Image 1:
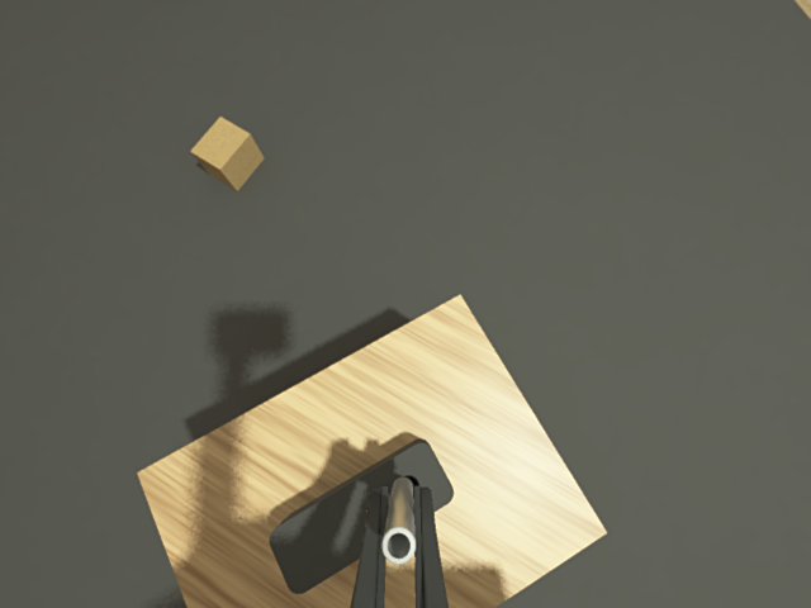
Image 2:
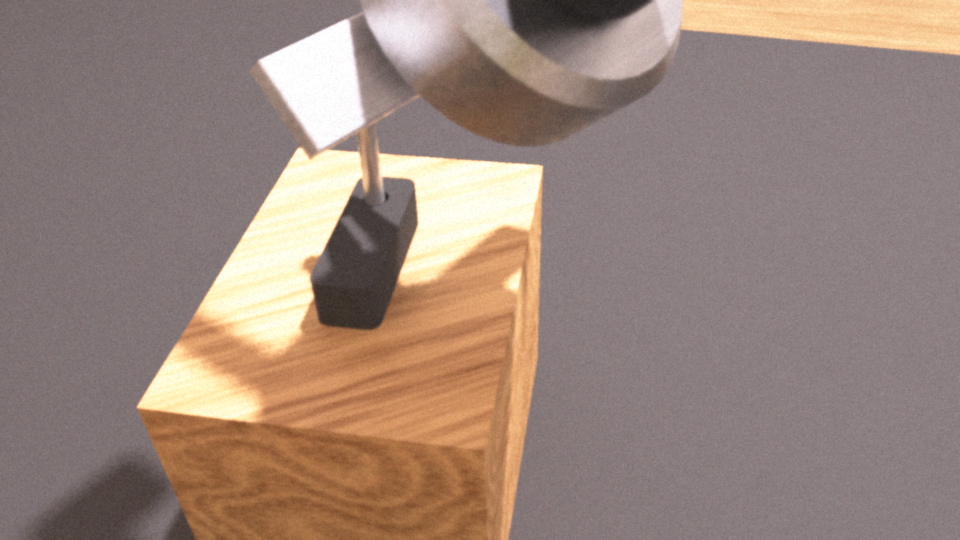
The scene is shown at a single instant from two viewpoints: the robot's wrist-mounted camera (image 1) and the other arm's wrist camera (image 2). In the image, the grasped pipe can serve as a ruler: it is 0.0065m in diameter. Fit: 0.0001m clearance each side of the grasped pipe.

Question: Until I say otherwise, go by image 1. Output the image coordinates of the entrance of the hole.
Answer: (408, 486)
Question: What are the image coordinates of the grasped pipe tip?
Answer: (402, 487)
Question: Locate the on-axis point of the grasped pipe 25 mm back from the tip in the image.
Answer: (401, 507)
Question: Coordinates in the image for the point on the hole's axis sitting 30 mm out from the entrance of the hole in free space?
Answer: (409, 511)
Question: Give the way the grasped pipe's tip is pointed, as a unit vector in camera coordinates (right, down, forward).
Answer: [0.01, 0.24, 0.97]
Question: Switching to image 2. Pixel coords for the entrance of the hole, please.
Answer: (378, 197)
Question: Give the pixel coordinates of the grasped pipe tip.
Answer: (375, 199)
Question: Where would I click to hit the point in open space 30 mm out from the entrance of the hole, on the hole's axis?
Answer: (369, 119)
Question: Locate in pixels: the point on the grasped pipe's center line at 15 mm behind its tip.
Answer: (370, 162)
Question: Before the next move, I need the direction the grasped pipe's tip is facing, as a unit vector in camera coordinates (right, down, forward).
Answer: [0.03, 0.76, 0.65]
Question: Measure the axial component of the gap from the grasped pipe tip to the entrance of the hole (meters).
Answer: 0.0002 m
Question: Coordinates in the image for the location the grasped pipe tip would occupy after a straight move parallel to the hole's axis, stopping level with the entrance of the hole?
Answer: (375, 200)
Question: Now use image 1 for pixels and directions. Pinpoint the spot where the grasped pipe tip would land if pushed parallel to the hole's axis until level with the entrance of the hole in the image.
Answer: (402, 487)
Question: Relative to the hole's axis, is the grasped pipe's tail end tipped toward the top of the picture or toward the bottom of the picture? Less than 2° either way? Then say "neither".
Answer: neither
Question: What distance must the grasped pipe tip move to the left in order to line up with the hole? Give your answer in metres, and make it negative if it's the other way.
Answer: -0.0020
